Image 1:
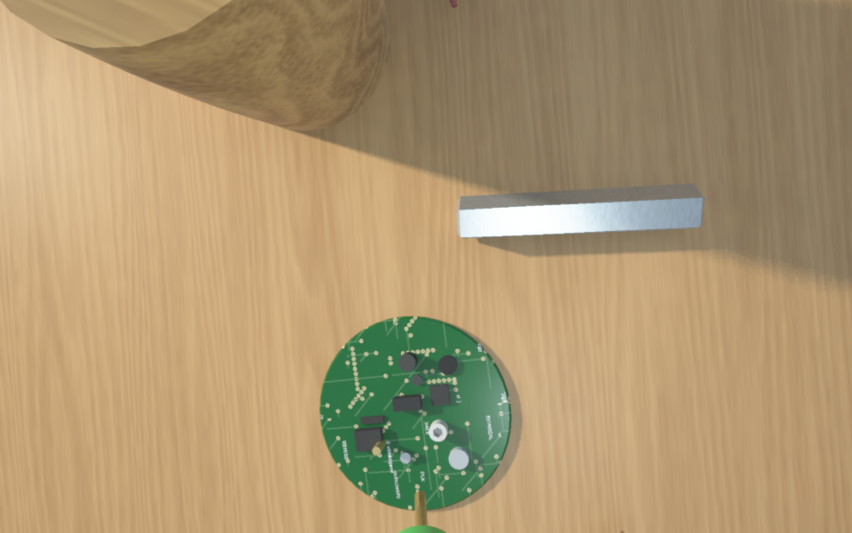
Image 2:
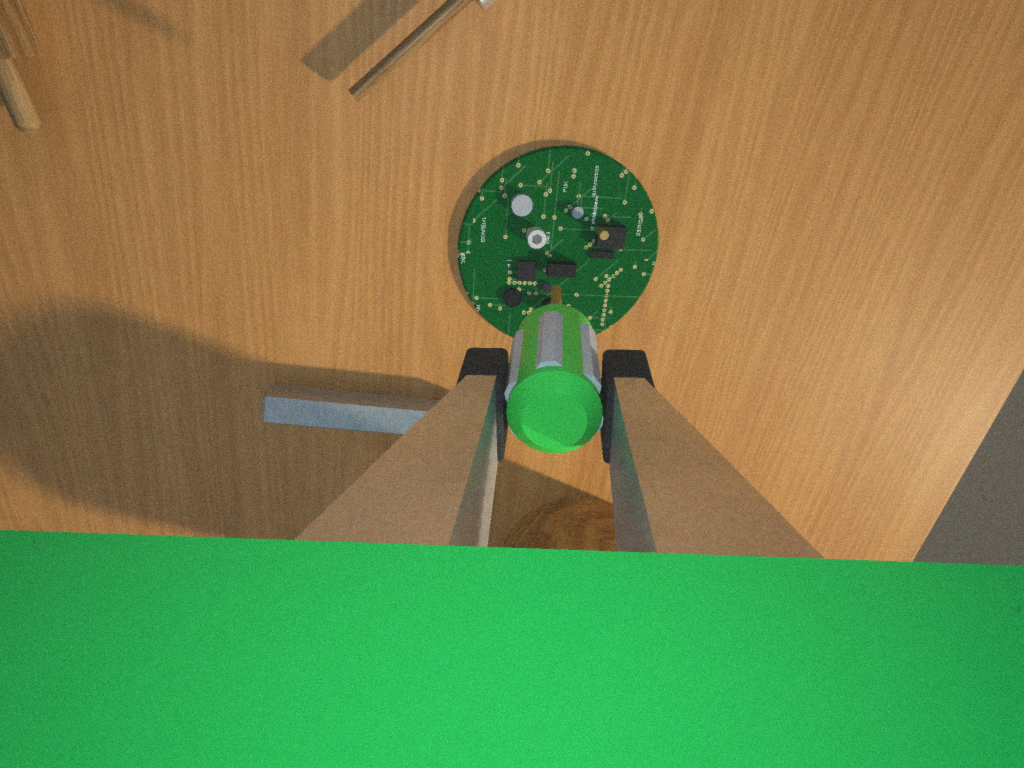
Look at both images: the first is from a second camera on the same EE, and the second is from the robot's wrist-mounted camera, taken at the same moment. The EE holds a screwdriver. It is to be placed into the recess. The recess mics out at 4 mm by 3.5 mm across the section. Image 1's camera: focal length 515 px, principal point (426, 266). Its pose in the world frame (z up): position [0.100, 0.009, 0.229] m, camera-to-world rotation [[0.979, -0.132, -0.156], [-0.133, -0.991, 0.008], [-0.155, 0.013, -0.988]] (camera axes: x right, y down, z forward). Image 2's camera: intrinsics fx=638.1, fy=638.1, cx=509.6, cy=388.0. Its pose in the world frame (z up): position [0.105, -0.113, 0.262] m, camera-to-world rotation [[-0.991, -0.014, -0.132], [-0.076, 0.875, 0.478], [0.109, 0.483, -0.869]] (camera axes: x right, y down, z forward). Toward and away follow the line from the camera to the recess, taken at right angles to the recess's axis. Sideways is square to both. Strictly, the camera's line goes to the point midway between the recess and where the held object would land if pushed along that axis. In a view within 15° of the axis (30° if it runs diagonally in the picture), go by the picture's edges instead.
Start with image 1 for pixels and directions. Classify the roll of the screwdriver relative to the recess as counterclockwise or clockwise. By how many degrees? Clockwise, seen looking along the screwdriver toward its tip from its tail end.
Unclear from this view: somewhere between 8.0° clockwise and 20.0° counterclockwise. I'd look again from closer, or from another side.

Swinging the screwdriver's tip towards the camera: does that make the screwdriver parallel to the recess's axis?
Yes

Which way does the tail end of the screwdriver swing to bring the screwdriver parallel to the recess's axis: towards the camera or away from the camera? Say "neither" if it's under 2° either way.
Away

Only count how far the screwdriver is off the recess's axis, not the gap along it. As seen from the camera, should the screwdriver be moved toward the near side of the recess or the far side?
far

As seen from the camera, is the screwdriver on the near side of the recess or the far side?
near

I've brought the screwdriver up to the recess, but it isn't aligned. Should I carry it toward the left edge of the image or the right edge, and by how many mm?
The left edge, 2 mm

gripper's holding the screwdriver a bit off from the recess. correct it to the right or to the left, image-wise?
to the left

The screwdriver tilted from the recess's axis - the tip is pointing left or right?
Left

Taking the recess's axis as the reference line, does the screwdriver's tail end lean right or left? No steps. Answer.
Right
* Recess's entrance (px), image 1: (437, 432)
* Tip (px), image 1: (420, 495)
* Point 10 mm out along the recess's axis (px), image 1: (434, 441)
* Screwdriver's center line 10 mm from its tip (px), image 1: (420, 512)
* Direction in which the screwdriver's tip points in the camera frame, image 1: [-0.02, 0.01, 1.00]
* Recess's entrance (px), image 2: (537, 239)
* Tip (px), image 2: (556, 289)
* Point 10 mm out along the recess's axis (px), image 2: (541, 247)
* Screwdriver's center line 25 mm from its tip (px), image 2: (555, 323)
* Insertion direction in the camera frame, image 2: [-0.11, -0.48, 0.87]
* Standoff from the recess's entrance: 52 mm
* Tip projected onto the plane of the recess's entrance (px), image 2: (531, 238)
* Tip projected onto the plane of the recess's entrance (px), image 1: (443, 432)

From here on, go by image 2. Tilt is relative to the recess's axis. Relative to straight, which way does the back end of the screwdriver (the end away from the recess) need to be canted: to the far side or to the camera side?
Far side

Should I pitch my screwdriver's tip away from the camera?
No.
